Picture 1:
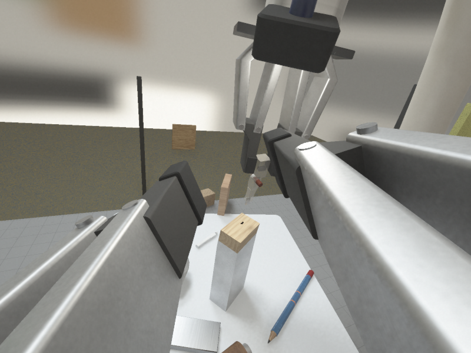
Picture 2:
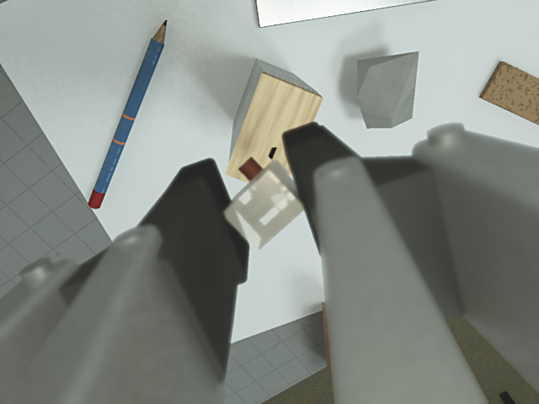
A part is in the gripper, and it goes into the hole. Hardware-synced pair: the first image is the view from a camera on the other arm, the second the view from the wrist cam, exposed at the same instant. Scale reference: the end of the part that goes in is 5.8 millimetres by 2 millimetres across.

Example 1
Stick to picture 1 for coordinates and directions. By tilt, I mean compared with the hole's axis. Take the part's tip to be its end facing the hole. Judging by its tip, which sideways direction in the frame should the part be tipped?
Right
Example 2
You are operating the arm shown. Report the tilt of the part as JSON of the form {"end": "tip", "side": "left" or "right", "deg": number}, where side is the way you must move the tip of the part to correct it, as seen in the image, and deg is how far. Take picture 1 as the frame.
{"end": "tip", "side": "right", "deg": 2}
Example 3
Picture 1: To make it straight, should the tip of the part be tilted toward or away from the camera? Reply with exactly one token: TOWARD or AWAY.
TOWARD
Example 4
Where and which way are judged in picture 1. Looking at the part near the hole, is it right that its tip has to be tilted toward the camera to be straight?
Yes
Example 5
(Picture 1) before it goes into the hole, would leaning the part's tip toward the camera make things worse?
no
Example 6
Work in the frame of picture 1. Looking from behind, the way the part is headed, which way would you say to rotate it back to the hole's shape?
Counterclockwise.
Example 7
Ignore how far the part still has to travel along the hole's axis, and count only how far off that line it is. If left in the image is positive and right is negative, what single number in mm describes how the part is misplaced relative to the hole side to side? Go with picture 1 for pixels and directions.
+1.3 mm
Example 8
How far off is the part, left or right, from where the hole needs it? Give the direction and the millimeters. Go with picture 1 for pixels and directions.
1.3 mm left
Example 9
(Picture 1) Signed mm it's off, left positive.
1.3 mm
